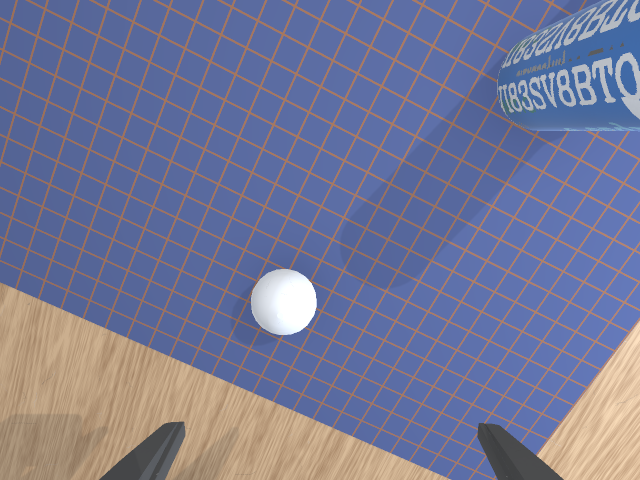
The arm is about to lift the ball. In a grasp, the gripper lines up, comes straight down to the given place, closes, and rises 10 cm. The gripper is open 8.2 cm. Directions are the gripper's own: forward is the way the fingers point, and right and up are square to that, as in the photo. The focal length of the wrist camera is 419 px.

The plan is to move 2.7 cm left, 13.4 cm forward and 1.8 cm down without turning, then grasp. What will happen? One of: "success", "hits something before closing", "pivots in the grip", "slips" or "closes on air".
success

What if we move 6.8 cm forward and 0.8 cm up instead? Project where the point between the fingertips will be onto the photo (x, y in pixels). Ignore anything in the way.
(329, 305)

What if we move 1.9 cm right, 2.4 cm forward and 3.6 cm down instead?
(383, 467)
